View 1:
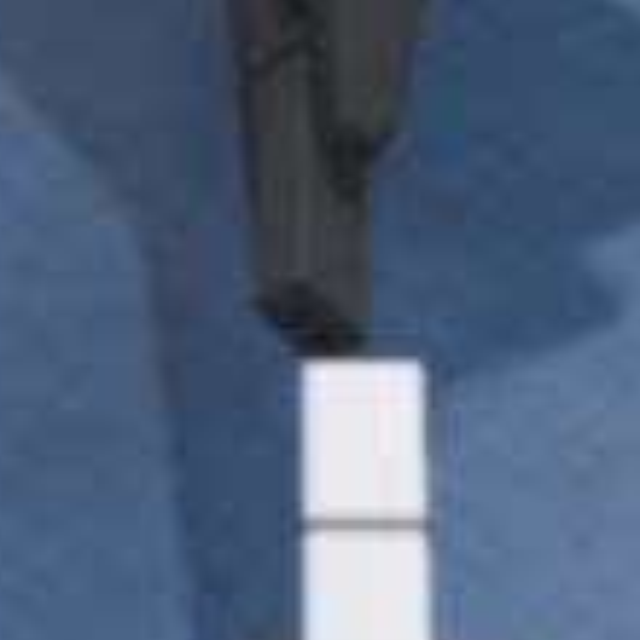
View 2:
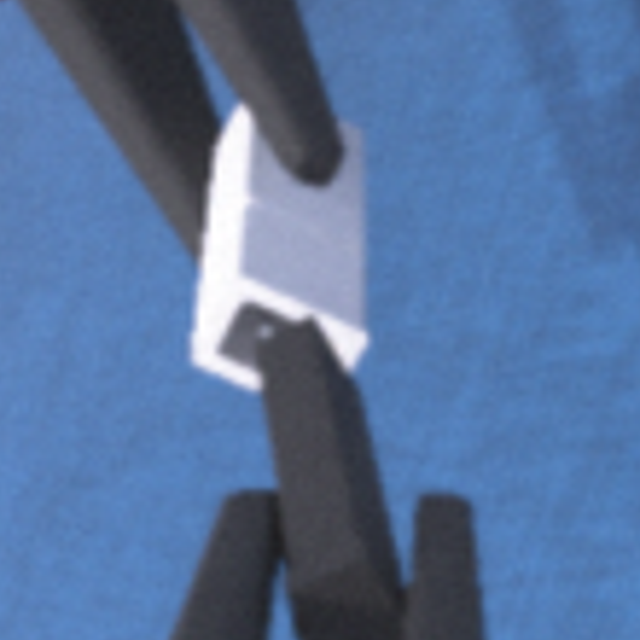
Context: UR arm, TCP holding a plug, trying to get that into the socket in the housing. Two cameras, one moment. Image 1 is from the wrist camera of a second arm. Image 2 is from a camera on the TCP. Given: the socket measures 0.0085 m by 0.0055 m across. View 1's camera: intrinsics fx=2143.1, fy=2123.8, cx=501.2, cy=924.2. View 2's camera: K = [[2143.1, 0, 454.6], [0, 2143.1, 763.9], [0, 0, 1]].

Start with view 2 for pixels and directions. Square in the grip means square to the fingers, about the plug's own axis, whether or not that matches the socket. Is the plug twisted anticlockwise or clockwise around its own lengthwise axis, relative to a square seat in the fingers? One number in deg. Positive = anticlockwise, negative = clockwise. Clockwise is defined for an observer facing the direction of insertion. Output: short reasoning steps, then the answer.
Across its tip, its midline runs from (276, 382) to (338, 351)
Square in the fingers, that would run from (272, 370) to (342, 364)
So it's rolled about 25° anticlockwise
=> 25
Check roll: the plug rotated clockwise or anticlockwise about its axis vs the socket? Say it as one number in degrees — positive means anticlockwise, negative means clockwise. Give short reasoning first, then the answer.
Across its tip, its midline runs from (276, 382) to (338, 351)
Matched to the socket, that would run from (292, 394) to (322, 339)
So it's rolled about 37° clockwise
=> -37
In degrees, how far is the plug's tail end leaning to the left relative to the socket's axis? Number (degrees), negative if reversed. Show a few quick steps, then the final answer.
Tip at (307, 367)
20 mm back along its center line: (341, 537)
If it were straight, that would be at (302, 518)
The difference has a component of 40.3 px to the right
At about 15.6 px/mm, that's 40.3 / 15.6 = 2.6 mm
Its tail end leans asin(2.6 / 20) = 7° that way, so its tip points to the left
=> -7
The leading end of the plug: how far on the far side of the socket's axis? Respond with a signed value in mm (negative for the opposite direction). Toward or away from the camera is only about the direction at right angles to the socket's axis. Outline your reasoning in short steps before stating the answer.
View 2: tip at (307, 367), socket at (279, 348)
View 1: tip at (310, 327), socket at (363, 413)
Let g be the gap along the axis, d the offset away from view 2's camera, and s the offset to the right in view 2
s ≈ 2.1 mm
In view 2 it looks 1.2 mm out along the axis: 0.47 g + 0.88 d - 0.01 s = 1.2
In view 1 it looks 6.1 mm out along the axis: 0.78 g - 0.24 d - 0.57 s = 6.1
Solving: g = 8.4 mm, d = -3.1 mm
=> -3.1
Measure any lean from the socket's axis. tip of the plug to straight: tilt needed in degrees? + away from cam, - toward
+4°
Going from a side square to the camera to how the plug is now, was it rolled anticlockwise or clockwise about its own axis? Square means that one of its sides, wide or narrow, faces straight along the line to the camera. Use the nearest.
anticlockwise
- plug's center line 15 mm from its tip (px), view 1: (313, 194)
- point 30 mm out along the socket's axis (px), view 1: (357, 98)
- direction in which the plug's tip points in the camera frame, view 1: [0.03, 0.84, -0.55]
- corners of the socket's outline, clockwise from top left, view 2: (243, 294), (346, 342), (314, 400), (212, 354)
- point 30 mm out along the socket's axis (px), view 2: (267, 572)
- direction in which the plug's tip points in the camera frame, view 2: [-0.16, -0.68, 0.71]
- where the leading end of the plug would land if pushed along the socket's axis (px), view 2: (309, 313)
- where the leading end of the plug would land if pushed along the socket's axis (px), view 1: (311, 420)
